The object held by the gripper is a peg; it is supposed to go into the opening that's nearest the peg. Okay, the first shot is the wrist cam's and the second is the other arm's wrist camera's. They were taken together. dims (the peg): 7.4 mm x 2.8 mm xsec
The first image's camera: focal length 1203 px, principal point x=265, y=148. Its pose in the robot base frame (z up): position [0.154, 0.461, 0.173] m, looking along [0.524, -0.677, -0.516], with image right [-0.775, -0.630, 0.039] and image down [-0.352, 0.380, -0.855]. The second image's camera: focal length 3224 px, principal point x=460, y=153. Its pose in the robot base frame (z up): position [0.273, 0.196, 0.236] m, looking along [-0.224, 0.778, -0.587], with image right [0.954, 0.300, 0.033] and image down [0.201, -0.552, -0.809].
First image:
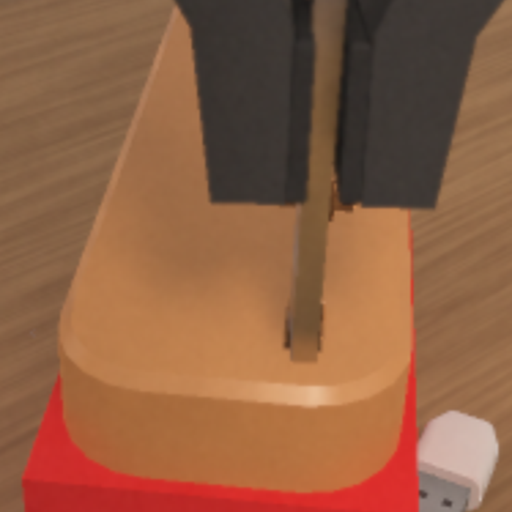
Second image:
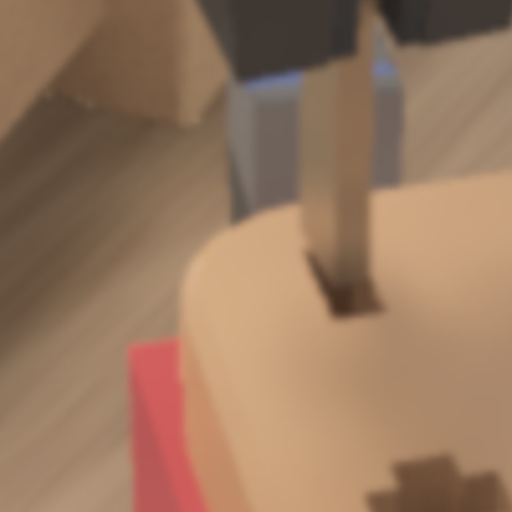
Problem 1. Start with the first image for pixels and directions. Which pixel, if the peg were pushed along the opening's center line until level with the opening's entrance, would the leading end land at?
x=302, y=340
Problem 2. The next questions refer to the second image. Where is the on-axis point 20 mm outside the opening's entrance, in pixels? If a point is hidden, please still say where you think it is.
x=346, y=57
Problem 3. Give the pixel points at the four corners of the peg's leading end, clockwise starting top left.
x=300, y=231, x=335, y=223, x=369, y=280, x=334, y=288
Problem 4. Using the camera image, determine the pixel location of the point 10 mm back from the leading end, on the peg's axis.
x=336, y=147
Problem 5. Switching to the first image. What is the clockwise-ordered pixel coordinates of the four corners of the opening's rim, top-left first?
x=290, y=299, x=323, y=302, x=320, y=350, x=284, y=347
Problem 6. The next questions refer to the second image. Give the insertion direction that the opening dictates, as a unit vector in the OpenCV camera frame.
[-0.03, 0.81, 0.59]
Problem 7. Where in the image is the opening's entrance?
x=343, y=280
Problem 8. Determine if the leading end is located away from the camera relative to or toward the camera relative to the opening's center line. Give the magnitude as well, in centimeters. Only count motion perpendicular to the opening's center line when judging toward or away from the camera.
away, 0.3 cm
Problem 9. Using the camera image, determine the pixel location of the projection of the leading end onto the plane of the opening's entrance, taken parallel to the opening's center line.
x=334, y=257
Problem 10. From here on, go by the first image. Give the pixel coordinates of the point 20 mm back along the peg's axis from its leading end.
x=313, y=185
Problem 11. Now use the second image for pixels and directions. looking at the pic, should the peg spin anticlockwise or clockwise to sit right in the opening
clockwise
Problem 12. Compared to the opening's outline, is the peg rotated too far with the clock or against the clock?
against
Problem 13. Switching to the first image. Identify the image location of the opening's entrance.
x=304, y=324
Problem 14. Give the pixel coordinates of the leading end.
x=302, y=339
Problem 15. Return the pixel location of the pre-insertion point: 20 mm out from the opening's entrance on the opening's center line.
x=315, y=172
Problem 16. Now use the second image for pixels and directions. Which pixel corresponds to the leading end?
x=334, y=255
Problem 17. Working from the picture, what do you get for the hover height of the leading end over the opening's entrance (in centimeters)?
0.0 cm
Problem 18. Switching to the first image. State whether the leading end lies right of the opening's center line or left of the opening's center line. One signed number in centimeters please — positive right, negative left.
0.0
